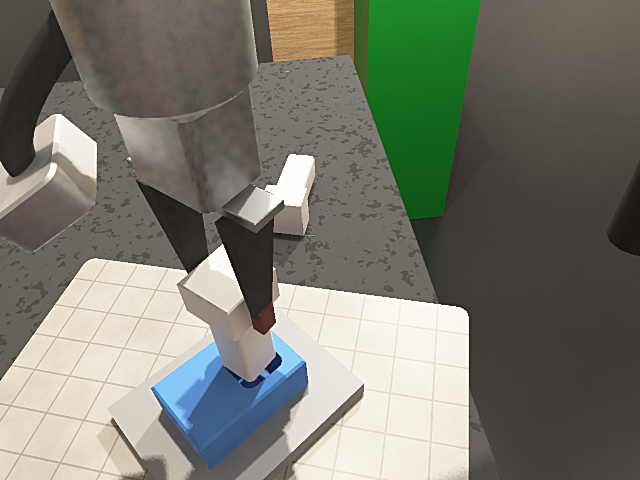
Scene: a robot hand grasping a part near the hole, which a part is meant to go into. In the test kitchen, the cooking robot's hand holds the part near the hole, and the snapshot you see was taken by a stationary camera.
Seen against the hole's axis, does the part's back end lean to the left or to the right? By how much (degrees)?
0°

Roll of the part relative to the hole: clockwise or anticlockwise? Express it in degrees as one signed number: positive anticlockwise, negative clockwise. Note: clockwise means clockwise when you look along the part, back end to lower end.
10

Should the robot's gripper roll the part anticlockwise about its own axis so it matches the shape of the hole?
no

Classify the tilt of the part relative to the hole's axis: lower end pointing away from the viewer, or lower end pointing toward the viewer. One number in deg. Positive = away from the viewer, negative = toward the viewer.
-1

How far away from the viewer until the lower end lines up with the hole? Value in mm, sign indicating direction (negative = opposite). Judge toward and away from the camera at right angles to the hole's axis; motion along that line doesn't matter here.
-1.0

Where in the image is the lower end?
(249, 358)

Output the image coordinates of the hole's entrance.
(252, 361)

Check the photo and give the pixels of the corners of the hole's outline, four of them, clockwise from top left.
(219, 361), (256, 333), (285, 361), (248, 391)

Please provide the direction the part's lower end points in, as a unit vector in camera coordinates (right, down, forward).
[0.06, 0.71, 0.70]

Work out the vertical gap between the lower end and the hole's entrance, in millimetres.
3.6

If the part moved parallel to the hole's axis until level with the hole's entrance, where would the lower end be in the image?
(249, 360)
